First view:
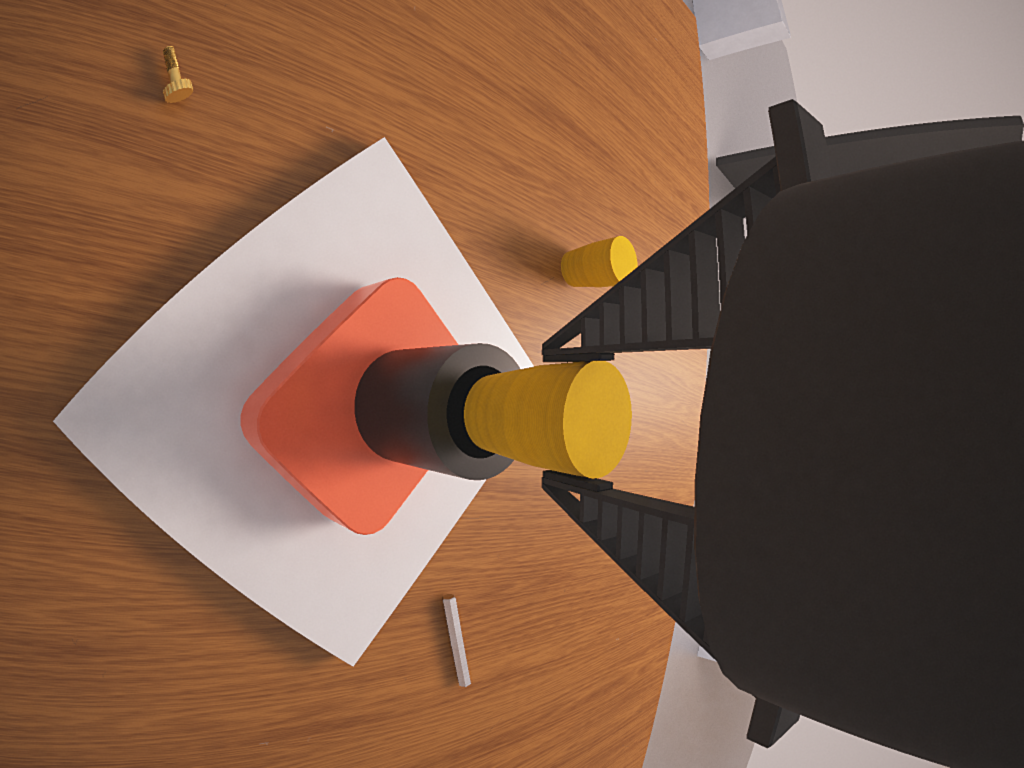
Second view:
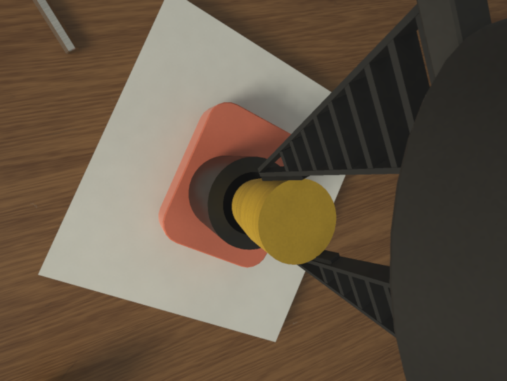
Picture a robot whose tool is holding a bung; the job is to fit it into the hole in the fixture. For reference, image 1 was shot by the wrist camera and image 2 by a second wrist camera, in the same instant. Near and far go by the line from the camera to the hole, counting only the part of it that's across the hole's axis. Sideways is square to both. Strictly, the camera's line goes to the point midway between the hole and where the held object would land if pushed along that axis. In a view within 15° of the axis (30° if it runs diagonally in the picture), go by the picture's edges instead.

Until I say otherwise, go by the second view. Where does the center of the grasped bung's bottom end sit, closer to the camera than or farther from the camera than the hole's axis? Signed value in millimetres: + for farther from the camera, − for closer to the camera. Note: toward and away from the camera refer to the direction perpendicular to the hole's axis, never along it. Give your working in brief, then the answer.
The second view: leading end at [256, 205], hole at [253, 203]
The first view: leading end at [493, 412], hole at [483, 412]
Let g be the gap along the axis, d the offset away from the second view's camera, and s the offset downward in the second view
s ≈ 0.1 mm
In the second view it looks 1.5 mm out along the axis: 0.38 g + 0.93 d = 1.5
In the first view it looks 3.0 mm out along the axis: 0.66 g - 0.59 d + 0.46 s = 3.0
Solving: g = 4.3 mm, d = -0.2 mm
So: -0.2

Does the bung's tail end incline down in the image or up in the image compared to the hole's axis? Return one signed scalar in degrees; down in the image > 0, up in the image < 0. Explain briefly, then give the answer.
Leading end at [256, 205]
30 mm back along its center line: [286, 217]
If it were straight, that would be at [286, 216]
The difference has a component of 0.4 px down in the image
At about 2.72 px/mm, that's 0.4 / 2.72 = 0.1 mm
Its tail end leans asin(0.1 / 30) = 0° that way
So: 0

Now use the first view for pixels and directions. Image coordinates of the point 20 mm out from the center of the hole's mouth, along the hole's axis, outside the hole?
[530, 415]

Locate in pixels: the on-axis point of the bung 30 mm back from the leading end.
[570, 417]

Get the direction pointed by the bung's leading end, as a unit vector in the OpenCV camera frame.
[-0.70, 0.00, 0.71]

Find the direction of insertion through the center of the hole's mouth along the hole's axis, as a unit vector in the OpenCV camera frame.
[-0.70, -0.01, 0.71]

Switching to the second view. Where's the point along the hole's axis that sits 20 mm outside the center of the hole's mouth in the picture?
[271, 210]

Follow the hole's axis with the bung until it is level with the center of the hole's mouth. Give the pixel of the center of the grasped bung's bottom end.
[253, 203]

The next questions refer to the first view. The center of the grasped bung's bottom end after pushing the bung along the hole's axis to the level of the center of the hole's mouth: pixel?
[483, 412]
